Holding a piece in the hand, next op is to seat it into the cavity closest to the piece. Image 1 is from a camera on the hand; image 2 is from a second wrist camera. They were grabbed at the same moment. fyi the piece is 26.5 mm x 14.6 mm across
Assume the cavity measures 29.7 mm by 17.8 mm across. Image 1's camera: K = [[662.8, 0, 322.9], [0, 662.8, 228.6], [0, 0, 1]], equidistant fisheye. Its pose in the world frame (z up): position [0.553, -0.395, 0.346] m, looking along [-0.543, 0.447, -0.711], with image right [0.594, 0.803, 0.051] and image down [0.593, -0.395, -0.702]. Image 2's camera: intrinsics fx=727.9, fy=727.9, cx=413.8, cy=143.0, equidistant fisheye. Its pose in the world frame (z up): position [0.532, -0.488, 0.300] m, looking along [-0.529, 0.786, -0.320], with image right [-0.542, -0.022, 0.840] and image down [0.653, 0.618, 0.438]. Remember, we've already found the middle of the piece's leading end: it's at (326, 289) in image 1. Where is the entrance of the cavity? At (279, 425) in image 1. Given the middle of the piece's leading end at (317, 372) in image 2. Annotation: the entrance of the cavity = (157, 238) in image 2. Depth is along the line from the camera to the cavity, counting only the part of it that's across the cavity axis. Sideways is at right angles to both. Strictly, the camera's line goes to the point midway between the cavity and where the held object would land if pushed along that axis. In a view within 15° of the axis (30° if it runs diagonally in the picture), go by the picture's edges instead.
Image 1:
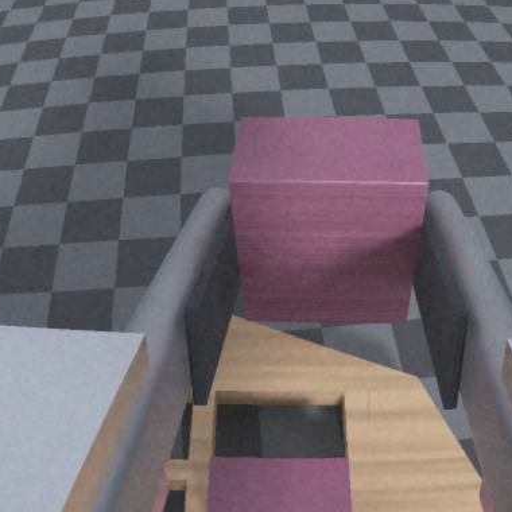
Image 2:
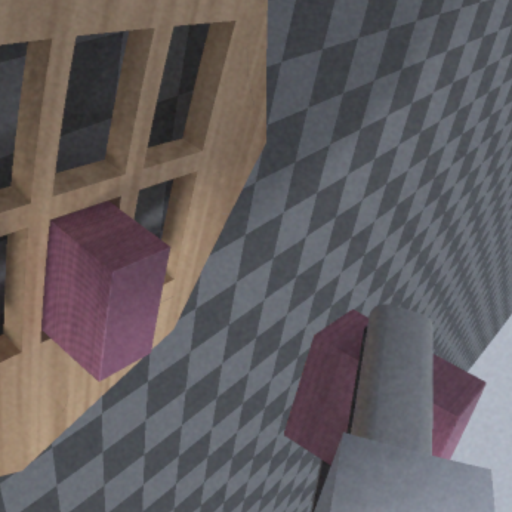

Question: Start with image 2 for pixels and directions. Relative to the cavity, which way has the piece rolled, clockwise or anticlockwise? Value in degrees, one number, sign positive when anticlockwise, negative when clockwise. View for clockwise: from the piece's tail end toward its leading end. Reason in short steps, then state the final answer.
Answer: Across its leading end, its midline runs from (302, 419) to (333, 320)
Matched to the cavity, that would run from (303, 417) to (331, 322)
So it's rolled about 3° clockwise
Final answer: -3

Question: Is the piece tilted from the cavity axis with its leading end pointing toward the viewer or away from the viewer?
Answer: Away

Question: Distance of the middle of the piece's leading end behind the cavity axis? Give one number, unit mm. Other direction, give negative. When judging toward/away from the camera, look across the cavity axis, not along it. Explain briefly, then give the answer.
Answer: Image 2: leading end at (317, 372), cavity at (157, 238)
Image 1: leading end at (326, 289), cavity at (279, 425)
Let g be the gap along the axis, d the offset away from image 2's camera, and s the offset downward in image 2
s ≈ 4.0 mm
In image 2 it looks 41.5 mm out along the axis: 0.85 g + 0.53 d - 0.01 s = 41.5
In image 1 it looks 8.2 mm across the axis (right is positive): 0.66 d + 0.75 s = 8.2
Solving: g = 44.0 mm, d = 7.9 mm
Final answer: 7.9

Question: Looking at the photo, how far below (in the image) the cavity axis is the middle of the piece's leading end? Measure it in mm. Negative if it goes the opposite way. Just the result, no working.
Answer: 4.0

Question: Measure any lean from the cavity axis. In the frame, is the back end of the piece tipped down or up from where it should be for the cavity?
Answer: up

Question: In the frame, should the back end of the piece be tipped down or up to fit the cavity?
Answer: down

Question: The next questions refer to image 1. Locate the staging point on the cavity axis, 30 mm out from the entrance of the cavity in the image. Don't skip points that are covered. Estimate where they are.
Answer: (279, 351)

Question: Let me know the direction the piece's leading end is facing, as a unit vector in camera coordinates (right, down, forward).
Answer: [-0.01, 0.70, 0.71]

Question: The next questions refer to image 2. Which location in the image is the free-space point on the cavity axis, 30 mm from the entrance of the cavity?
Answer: (262, 312)

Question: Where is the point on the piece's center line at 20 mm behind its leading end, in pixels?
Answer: (400, 422)

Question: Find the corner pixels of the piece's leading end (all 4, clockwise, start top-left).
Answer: (313, 334), (352, 308), (319, 404), (282, 434)

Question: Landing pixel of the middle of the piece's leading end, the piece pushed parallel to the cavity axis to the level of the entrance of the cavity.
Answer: (162, 264)

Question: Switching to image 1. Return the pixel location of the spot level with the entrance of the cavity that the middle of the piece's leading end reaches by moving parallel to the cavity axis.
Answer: (316, 412)
